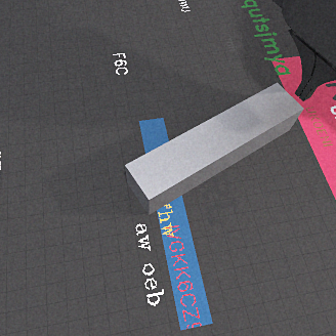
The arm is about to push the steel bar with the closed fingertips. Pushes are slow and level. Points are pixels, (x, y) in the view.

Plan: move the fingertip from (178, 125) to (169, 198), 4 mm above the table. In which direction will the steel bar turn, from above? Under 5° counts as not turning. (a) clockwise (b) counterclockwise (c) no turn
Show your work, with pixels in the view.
In the view, it goes mostly down.
The center of mass is at (216, 145). Projected to the push's height, it's at (213, 152).
The push's line passes left of the center of mass.
Pushing down, left of the center of mass, turns it counterclockwise.
Answer: b
